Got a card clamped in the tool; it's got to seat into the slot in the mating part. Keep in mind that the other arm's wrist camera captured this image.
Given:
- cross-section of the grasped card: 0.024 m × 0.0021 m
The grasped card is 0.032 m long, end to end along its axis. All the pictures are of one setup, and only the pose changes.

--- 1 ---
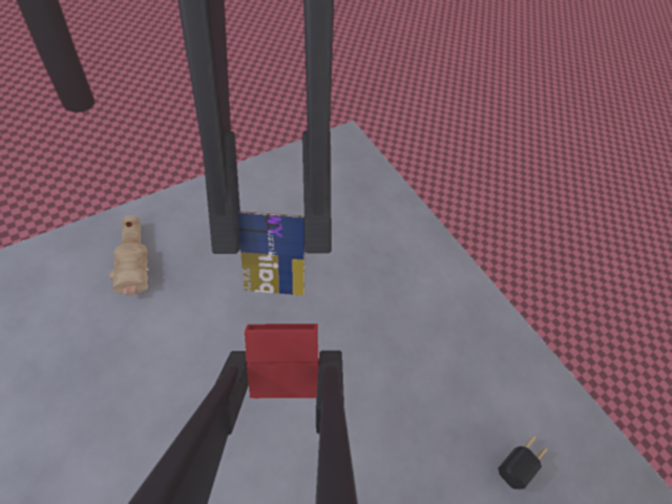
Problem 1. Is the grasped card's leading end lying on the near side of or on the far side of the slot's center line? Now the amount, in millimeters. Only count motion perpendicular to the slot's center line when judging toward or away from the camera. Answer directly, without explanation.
5 mm to the far side
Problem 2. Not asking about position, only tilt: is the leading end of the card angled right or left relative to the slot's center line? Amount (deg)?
1° left
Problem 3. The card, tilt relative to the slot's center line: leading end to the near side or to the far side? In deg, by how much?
5° to the far side
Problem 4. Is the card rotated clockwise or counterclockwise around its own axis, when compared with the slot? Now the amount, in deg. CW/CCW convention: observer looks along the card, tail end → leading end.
8° clockwise
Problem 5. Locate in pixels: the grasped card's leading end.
(274, 292)
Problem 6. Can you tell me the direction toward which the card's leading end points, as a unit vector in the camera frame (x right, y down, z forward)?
[-0.02, 0.91, 0.42]

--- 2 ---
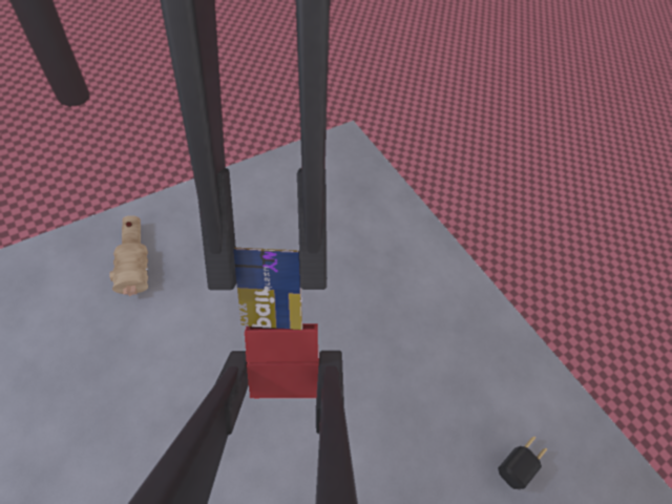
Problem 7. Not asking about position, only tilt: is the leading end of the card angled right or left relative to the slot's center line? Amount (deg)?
0°
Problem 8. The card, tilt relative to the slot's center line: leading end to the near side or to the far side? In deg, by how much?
2° to the far side
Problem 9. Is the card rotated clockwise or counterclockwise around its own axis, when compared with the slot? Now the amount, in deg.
8° clockwise
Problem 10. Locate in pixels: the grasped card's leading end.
(271, 326)
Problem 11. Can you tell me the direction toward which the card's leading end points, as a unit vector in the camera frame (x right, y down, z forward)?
[0.00, 0.92, 0.38]

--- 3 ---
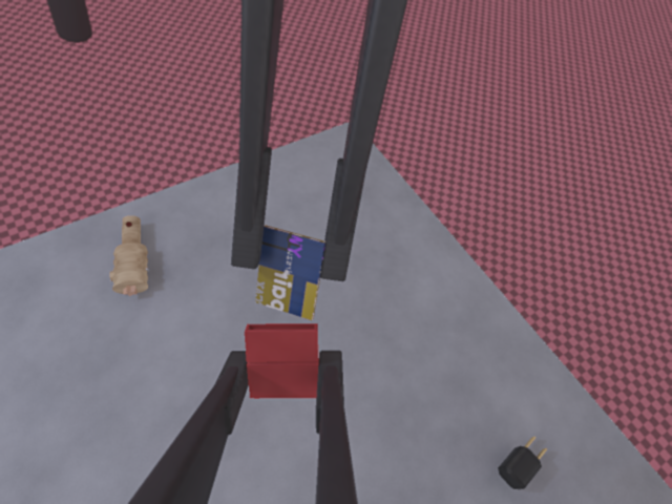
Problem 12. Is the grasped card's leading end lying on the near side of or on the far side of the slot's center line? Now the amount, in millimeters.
2 mm to the far side
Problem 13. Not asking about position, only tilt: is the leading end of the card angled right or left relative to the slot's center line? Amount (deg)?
9° left
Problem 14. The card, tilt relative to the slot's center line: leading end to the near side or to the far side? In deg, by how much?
4° to the far side
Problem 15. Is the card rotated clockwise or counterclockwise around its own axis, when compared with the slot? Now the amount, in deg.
19° clockwise
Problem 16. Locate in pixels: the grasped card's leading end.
(284, 310)
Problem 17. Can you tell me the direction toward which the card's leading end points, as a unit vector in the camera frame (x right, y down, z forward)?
[-0.16, 0.91, 0.38]

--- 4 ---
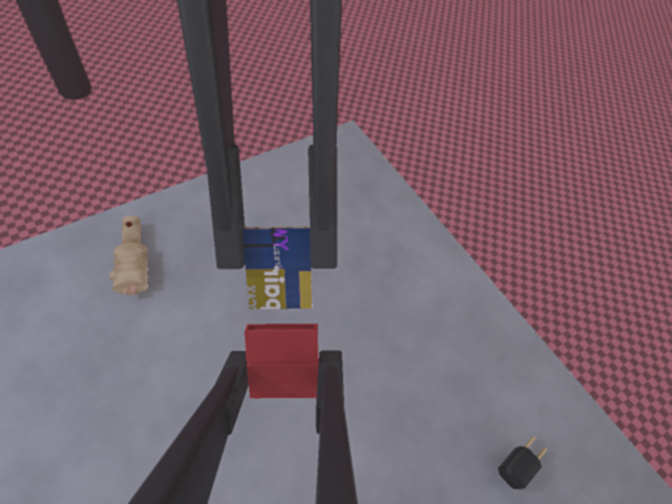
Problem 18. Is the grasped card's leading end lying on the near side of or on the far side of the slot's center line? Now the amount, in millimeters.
0 mm
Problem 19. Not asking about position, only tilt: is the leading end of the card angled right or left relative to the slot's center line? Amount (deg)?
0°
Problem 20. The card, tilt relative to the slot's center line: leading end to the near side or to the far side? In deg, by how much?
0°
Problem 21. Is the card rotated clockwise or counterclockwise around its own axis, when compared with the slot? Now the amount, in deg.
0°
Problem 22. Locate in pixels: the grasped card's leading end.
(280, 307)
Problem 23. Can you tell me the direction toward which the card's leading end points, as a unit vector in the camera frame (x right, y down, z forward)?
[0.00, 0.94, 0.35]

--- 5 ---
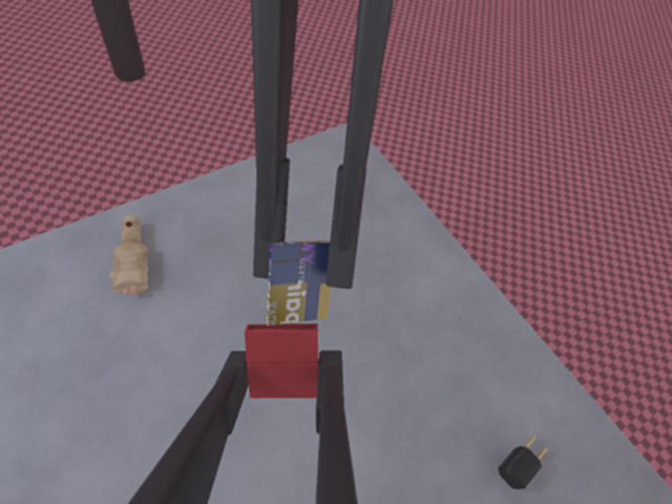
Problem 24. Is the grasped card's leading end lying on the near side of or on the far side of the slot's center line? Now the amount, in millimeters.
1 mm to the near side
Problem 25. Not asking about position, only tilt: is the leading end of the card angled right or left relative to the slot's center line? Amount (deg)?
6° left
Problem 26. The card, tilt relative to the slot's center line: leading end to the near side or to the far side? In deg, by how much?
1° to the far side
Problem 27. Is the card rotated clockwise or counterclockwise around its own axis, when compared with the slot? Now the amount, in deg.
22° counterclockwise
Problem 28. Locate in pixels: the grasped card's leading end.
(297, 320)
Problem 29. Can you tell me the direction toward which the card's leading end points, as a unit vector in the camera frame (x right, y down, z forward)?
[-0.10, 0.93, 0.35]

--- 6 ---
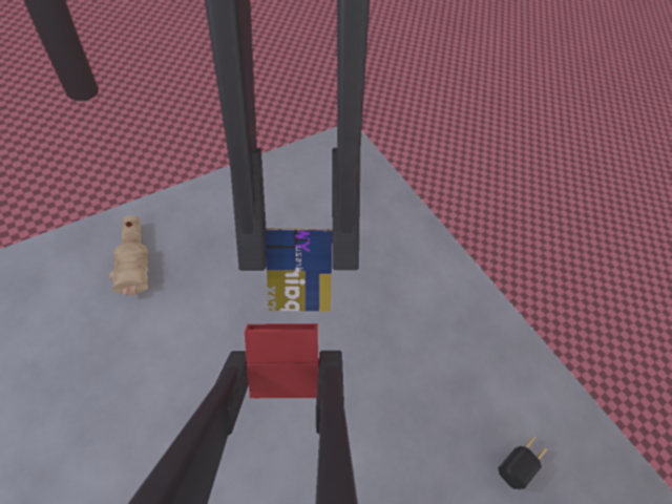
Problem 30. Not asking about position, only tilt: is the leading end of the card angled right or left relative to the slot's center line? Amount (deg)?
2° left
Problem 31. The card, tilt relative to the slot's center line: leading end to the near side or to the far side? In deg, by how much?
2° to the near side
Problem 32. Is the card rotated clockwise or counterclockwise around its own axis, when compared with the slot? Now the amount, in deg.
0°
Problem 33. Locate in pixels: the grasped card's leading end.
(299, 310)
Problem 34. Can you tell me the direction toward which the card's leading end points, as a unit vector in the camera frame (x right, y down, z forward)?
[-0.02, 0.95, 0.31]

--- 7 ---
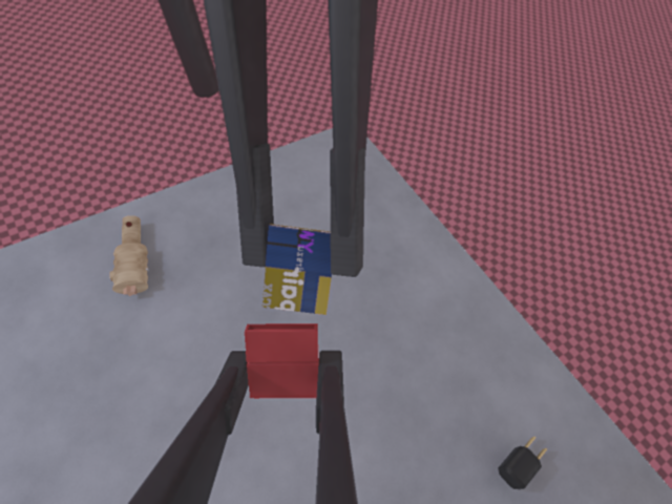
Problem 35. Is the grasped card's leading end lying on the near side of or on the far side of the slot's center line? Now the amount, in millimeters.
4 mm to the near side
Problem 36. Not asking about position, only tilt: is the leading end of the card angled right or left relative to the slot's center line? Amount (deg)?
8° left
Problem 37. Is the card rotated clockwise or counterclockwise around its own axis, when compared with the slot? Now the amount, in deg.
0°
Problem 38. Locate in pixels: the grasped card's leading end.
(294, 310)
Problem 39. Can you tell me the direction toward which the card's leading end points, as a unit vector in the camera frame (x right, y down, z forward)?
[-0.13, 0.93, 0.34]

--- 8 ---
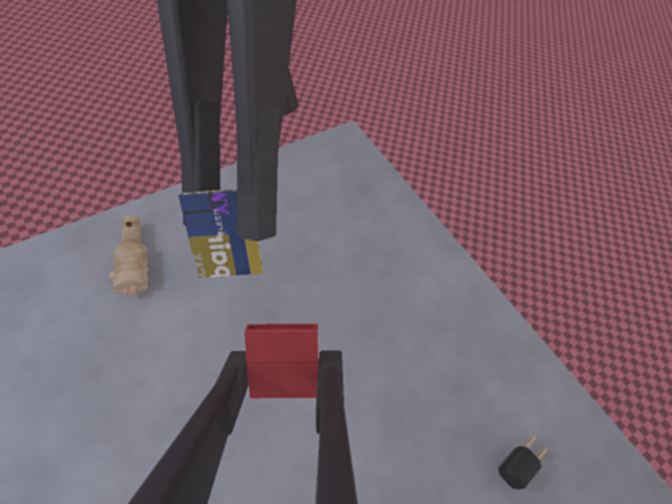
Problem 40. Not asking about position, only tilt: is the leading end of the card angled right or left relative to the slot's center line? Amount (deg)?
5° right
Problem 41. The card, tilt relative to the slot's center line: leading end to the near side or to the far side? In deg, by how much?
4° to the far side
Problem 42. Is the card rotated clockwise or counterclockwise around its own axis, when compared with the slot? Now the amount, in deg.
1° clockwise
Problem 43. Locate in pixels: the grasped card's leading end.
(231, 274)
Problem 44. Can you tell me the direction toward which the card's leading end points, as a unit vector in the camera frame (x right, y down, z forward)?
[0.08, 0.90, 0.43]
